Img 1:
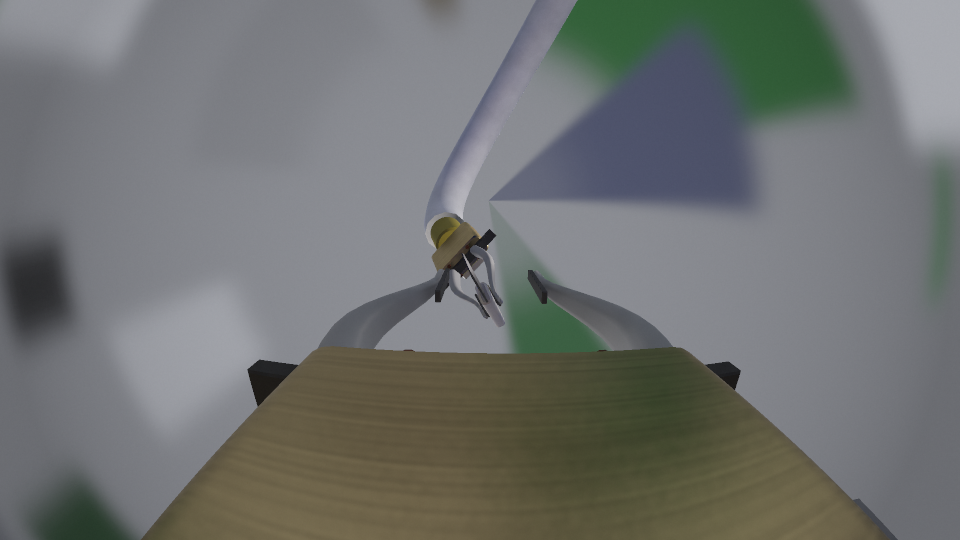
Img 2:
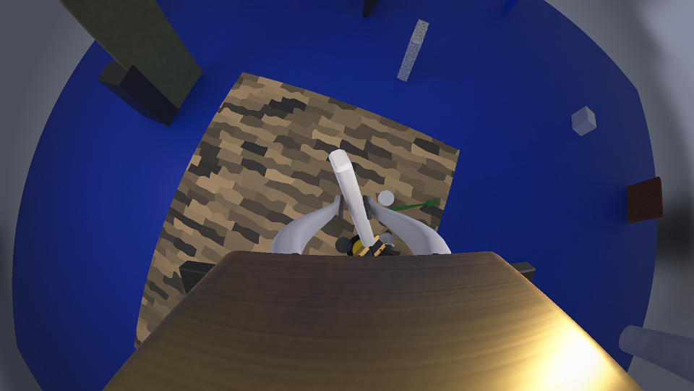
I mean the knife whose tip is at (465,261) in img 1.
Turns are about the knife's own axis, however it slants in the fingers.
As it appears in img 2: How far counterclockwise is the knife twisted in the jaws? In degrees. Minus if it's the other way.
17
